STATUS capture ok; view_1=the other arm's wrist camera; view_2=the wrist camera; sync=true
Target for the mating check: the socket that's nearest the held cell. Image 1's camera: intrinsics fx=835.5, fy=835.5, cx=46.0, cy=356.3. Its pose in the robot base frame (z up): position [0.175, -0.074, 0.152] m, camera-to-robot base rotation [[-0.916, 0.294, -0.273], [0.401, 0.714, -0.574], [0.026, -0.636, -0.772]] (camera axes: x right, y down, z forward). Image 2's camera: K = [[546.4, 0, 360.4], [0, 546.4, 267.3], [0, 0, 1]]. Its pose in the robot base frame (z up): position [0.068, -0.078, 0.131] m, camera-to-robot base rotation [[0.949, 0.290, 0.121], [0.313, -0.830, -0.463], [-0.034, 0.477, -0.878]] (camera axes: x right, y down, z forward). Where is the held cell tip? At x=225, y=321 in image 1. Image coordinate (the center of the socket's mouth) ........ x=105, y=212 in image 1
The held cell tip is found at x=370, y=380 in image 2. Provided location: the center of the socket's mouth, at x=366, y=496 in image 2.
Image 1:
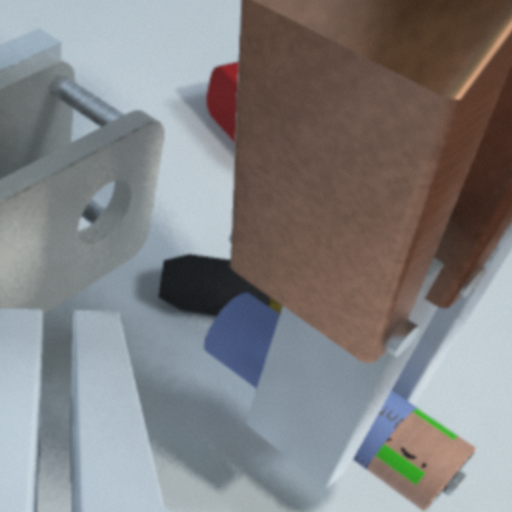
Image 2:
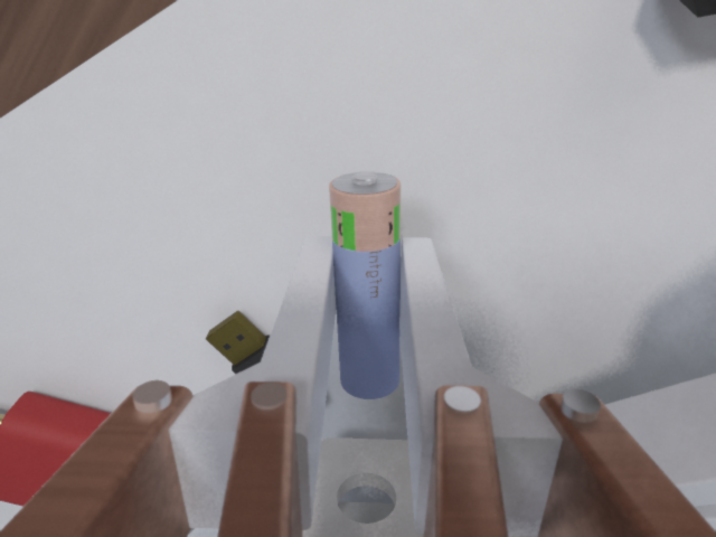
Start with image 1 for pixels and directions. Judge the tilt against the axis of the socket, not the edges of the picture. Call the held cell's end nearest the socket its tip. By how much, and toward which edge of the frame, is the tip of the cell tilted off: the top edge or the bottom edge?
2° toward the bottom edge
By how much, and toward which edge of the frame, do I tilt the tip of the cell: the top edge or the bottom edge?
2° toward the top edge
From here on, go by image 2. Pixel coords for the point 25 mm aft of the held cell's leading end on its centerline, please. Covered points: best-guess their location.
x=367, y=291
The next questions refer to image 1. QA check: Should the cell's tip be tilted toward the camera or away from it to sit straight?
The tip should be tilted 2° away from the camera.
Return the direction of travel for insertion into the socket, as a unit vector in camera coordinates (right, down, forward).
[-0.66, -0.59, 0.46]
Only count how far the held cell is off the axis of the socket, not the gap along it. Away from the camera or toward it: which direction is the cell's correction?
Toward the camera.
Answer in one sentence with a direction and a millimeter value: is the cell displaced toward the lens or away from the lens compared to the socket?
It is displaced 3.4 mm away from the lens.
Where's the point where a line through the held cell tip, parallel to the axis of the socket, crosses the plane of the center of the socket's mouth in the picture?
x=102, y=229
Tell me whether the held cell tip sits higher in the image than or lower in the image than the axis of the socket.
Lower
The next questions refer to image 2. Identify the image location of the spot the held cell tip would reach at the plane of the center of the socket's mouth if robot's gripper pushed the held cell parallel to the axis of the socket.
x=367, y=482
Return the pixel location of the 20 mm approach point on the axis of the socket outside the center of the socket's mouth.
x=367, y=441
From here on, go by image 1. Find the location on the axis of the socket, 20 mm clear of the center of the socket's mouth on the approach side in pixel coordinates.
x=172, y=262
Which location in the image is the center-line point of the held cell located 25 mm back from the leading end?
x=330, y=395
